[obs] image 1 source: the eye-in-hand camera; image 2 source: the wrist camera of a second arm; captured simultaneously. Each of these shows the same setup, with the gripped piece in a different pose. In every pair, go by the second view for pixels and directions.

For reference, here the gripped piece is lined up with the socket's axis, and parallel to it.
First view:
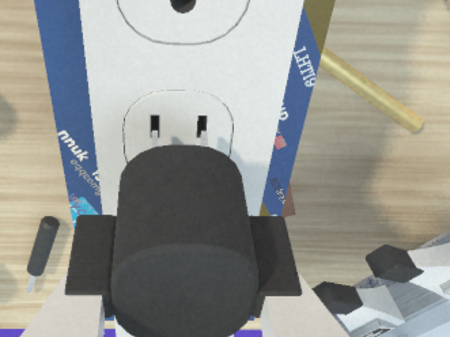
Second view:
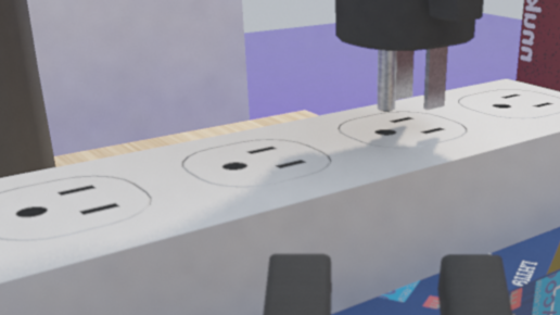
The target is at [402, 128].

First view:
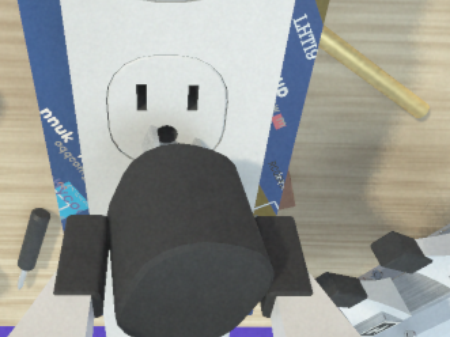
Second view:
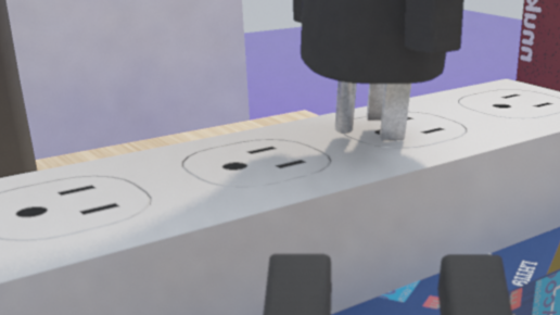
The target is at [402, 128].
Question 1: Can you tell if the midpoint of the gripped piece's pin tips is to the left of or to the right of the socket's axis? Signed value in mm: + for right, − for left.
-9.6
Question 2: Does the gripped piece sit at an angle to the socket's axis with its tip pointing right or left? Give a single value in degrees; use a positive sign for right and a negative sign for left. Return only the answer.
-4.6
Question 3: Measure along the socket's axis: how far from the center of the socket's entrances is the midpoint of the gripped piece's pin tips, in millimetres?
1.3 mm

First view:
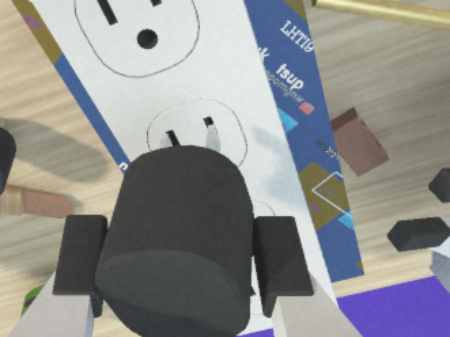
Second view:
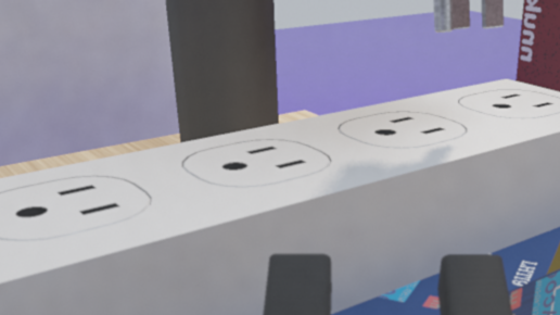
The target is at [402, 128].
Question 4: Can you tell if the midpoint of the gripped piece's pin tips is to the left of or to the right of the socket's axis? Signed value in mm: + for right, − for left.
14.1
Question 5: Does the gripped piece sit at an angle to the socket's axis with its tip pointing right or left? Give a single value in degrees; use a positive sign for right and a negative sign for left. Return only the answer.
5.8
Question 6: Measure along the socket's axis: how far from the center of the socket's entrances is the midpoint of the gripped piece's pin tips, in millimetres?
24.4 mm

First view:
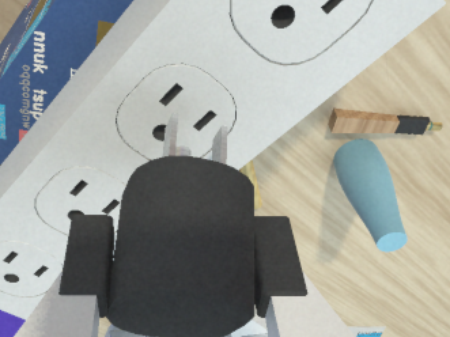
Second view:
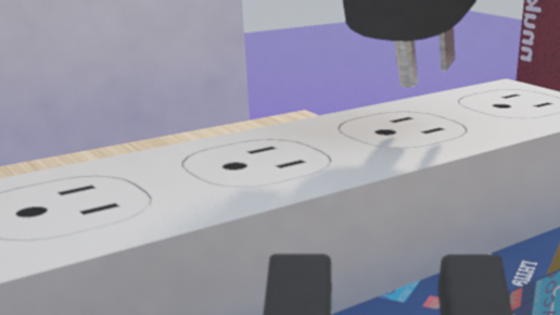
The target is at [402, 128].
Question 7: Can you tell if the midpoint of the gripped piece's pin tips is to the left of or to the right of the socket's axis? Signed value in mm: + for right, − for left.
3.6
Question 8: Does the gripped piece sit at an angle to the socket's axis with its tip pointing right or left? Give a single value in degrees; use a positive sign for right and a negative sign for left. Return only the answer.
6.8
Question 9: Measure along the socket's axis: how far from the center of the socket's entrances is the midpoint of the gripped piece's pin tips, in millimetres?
13.9 mm

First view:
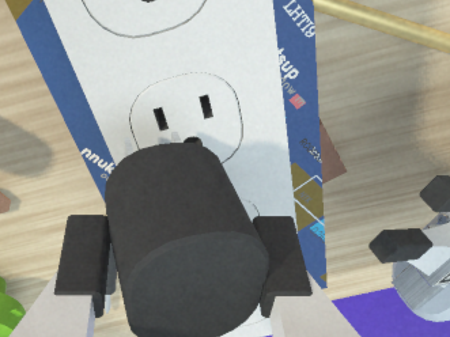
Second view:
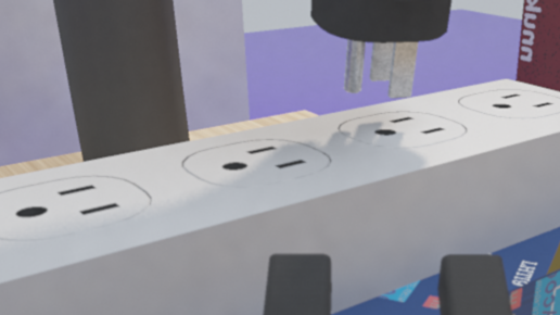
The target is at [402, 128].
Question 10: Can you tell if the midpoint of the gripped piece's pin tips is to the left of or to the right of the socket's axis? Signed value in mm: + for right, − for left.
-8.3
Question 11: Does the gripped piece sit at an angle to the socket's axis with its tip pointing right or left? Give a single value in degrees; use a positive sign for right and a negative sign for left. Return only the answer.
-5.0
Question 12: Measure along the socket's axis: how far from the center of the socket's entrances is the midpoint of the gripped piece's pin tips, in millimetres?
8.2 mm

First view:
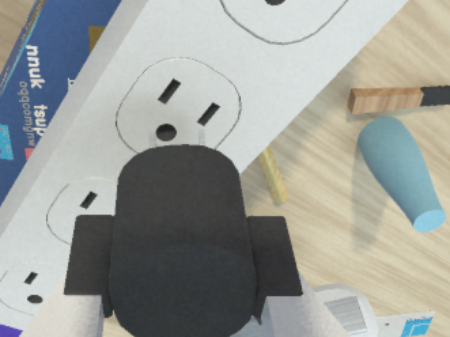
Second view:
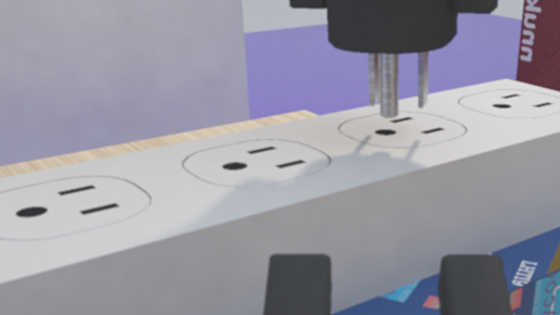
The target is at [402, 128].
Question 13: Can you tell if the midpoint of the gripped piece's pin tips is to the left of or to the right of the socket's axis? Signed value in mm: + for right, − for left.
-2.2
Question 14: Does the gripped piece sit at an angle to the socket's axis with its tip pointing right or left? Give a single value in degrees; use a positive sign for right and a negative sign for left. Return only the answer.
1.9
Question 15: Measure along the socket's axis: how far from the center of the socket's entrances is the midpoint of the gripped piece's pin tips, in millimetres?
6.9 mm
